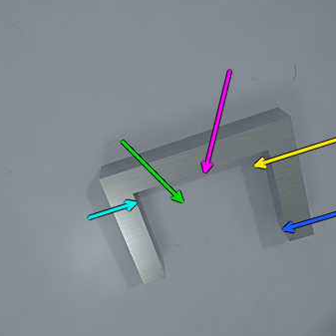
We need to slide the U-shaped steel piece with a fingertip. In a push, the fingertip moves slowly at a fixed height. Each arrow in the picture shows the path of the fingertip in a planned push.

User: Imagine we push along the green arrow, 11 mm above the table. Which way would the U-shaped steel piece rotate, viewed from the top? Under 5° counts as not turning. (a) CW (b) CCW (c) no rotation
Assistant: b
